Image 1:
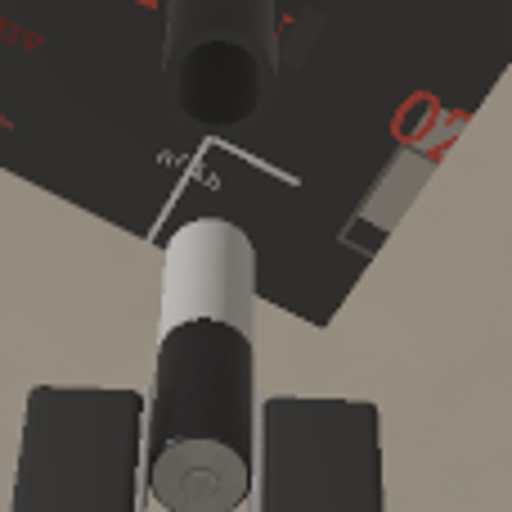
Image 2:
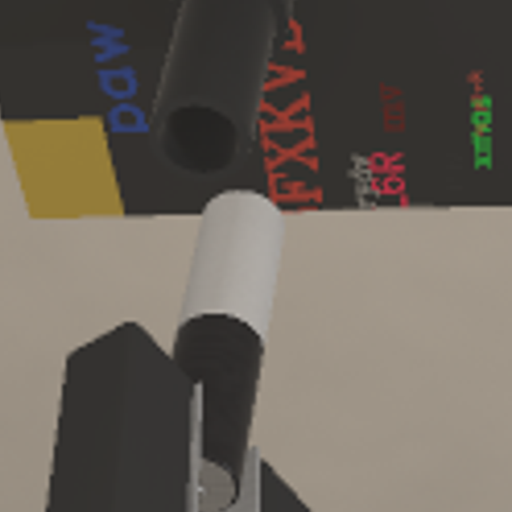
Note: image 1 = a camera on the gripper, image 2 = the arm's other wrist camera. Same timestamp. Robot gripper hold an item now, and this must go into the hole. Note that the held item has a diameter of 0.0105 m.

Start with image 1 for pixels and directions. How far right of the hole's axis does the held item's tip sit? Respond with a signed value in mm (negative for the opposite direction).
-0.1
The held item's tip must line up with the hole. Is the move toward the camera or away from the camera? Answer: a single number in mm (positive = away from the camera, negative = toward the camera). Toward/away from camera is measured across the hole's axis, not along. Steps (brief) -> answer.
Image 1: tip at (209, 257), hole at (218, 84)
Image 2: tip at (243, 222), hole at (199, 139)
Let g be the gap along the axis, d the offset away from image 1's camera, and s the offset to the right in image 1
s ≈ -0.1 mm
In image 1 it looks 20.0 mm out along the axis: 0.4 g + 0.91 d = 20.0
In image 2 it looks 8.5 mm out along the axis: 0.62 g - 0.57 d - 0.54 s = 8.5
Solving: g = 24.1 mm, d = 11.4 mm
=> -11.4
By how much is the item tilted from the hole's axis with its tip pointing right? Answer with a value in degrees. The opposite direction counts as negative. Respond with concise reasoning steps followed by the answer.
Tip at (209, 257)
30 mm back along its center line: (203, 399)
If it were straight, that would be at (203, 399)
The difference has a component of 0.0 px left
At about 9.46 px/mm, that's 0.0 / 9.46 = 0.0 mm
Its rear end leans asin(0.0 / 30) = 0° that way
=> 0
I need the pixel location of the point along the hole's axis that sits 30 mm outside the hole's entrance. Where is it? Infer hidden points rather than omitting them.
(213, 195)
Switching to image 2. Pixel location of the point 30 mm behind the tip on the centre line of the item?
(209, 393)
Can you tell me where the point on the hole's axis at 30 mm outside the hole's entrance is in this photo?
(165, 285)
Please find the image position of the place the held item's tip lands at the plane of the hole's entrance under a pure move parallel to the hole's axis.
(266, 106)
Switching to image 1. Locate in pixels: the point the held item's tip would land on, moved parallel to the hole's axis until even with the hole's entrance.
(214, 165)
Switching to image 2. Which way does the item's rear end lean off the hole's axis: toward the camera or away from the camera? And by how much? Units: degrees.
0 deg
